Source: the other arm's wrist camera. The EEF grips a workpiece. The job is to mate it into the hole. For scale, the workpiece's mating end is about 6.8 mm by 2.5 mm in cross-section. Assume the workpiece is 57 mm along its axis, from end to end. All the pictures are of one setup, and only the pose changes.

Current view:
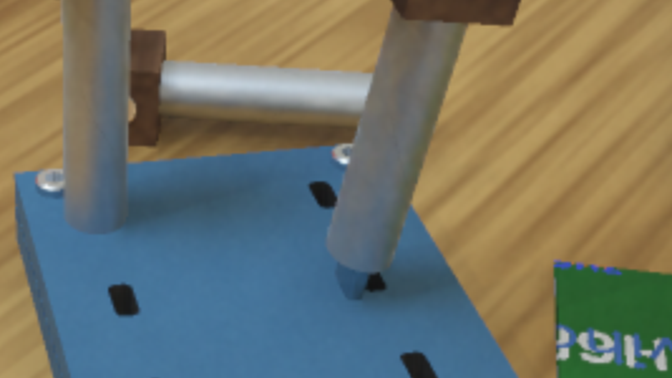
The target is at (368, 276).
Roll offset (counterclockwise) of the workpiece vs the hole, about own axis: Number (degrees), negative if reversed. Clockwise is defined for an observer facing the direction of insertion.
-1
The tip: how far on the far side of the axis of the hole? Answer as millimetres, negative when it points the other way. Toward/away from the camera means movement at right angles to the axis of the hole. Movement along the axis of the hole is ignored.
-3.8
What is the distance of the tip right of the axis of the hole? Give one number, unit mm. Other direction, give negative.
-2.7
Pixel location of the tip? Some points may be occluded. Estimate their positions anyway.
(348, 286)
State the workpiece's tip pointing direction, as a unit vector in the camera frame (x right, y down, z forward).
[-0.15, 0.74, 0.66]

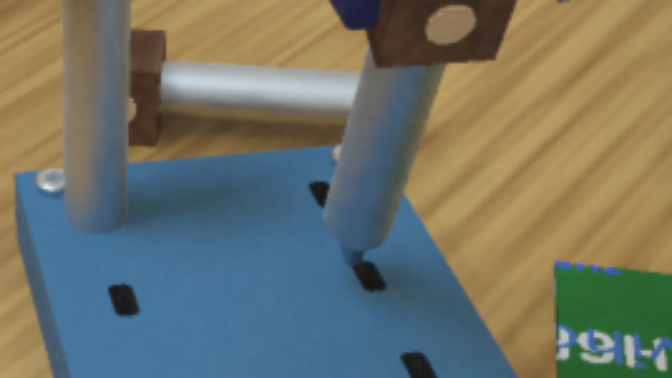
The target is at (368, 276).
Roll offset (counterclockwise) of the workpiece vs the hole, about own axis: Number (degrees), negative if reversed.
-2
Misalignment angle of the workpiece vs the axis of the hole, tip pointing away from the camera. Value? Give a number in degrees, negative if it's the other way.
+19
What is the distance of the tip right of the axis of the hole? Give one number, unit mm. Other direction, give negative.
-3.3
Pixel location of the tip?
(348, 246)
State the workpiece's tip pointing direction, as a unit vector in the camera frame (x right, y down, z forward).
[-0.06, 0.49, 0.87]

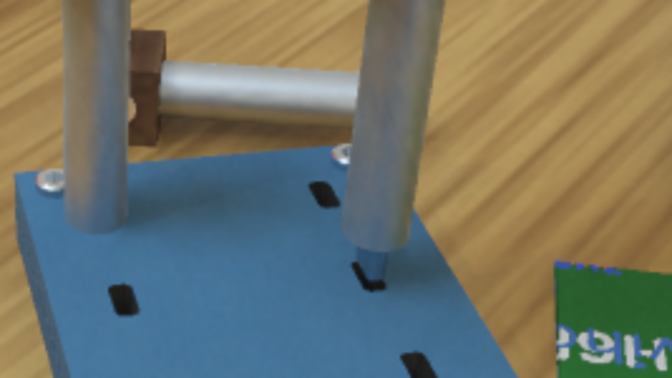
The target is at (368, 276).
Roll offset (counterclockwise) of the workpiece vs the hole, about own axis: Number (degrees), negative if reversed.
0
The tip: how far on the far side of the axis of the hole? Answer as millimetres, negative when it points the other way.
0.0
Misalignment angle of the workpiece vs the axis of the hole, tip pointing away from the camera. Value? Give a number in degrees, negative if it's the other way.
0
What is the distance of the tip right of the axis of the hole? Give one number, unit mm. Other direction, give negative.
0.0
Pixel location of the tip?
(369, 267)
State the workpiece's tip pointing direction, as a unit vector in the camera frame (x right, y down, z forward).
[-0.01, 0.76, 0.65]

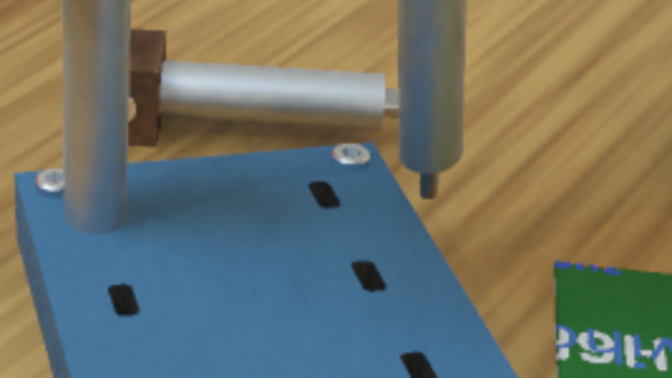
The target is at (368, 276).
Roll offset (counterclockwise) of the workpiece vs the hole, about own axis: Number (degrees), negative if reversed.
-25
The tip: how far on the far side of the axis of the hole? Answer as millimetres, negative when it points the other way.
+22.5
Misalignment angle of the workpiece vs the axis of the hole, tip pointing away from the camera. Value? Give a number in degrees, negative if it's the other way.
+8
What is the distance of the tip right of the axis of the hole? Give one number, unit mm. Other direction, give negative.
+6.8
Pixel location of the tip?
(430, 185)
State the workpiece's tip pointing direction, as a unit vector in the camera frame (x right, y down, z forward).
[0.13, 0.68, 0.72]

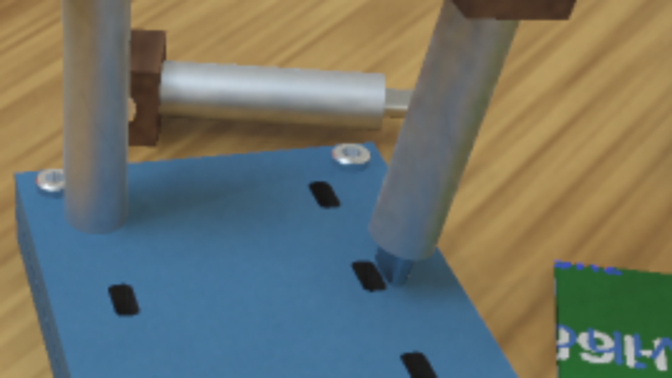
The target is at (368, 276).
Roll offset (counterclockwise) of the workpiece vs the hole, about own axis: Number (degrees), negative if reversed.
+6
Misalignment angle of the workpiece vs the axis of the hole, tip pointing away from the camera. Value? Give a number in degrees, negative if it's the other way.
+2
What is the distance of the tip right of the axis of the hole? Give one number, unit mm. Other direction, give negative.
+2.8
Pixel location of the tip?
(389, 271)
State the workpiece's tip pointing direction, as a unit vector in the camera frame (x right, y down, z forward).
[-0.16, 0.71, 0.69]

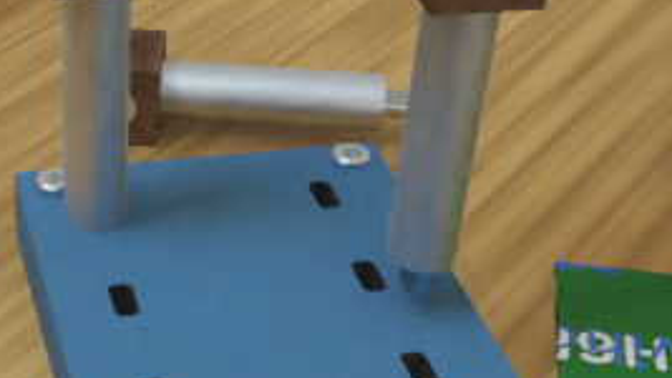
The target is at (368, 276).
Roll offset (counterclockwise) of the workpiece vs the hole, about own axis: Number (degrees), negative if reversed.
-1
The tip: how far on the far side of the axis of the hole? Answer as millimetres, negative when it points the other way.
-4.7
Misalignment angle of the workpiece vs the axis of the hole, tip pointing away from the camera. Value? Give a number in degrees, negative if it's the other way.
0
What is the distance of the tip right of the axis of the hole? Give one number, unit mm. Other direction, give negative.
+6.5
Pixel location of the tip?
(413, 289)
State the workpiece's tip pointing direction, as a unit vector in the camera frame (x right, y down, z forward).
[-0.02, 0.76, 0.65]

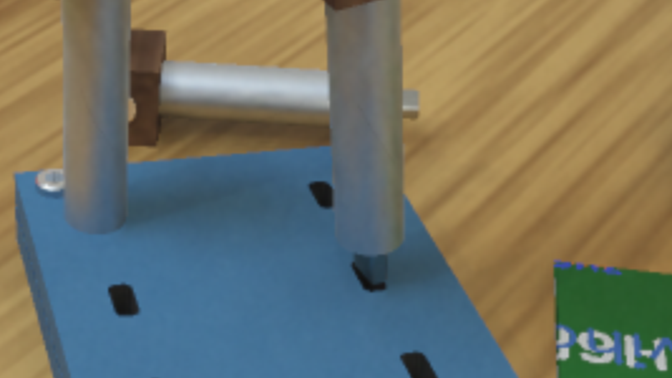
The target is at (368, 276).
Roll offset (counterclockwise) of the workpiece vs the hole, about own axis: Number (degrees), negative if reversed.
+7
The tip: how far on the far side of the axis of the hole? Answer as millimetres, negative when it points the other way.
0.0
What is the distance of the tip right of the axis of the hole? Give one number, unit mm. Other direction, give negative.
+0.2
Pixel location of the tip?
(370, 271)
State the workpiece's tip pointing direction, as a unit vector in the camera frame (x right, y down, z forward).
[0.12, 0.76, 0.64]

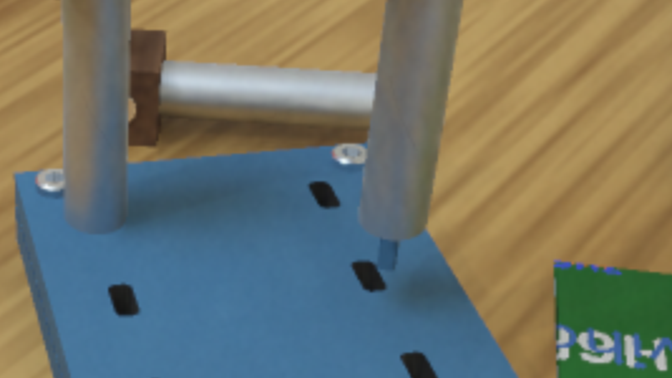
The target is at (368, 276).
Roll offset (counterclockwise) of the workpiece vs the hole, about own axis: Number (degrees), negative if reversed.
-22
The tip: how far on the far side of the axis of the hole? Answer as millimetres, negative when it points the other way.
-4.8
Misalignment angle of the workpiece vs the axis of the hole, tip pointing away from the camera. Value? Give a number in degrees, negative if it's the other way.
0
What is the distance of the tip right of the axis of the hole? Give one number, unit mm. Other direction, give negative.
+2.2
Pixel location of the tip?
(387, 257)
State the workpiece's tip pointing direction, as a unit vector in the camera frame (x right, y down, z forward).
[-0.01, 0.76, 0.65]
